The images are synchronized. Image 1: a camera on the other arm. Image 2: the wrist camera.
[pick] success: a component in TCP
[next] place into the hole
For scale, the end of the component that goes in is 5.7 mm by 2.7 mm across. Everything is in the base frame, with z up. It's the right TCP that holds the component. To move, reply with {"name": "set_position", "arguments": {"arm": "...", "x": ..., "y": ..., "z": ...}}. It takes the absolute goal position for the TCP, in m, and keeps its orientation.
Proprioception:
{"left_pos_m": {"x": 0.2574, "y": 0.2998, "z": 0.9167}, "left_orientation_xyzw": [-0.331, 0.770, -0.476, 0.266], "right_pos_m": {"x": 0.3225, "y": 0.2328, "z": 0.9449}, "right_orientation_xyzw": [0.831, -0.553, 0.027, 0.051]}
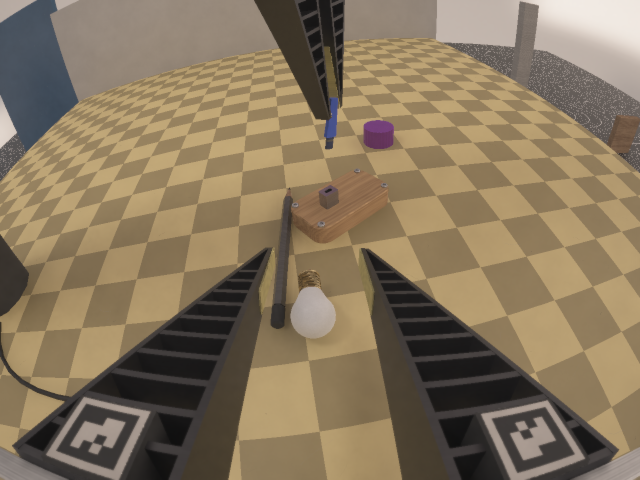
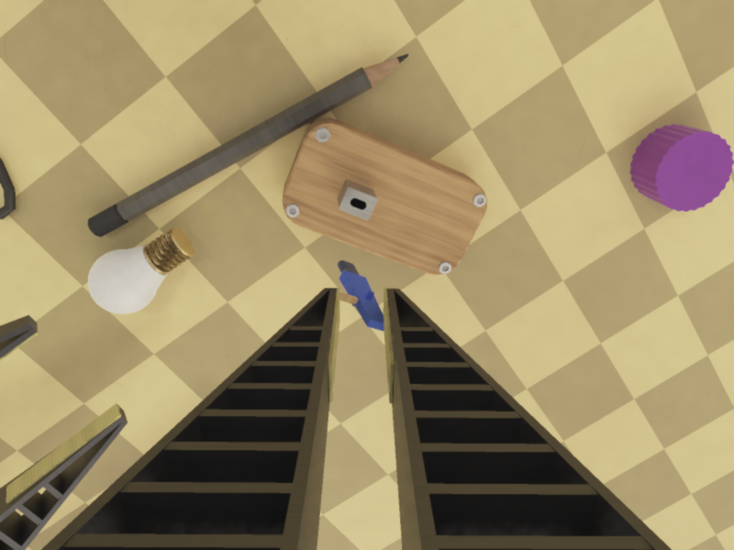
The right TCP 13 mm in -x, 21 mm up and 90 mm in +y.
{"name": "set_position", "arguments": {"arm": "right", "x": 0.3095, "y": 0.3228, "z": 0.9659}}
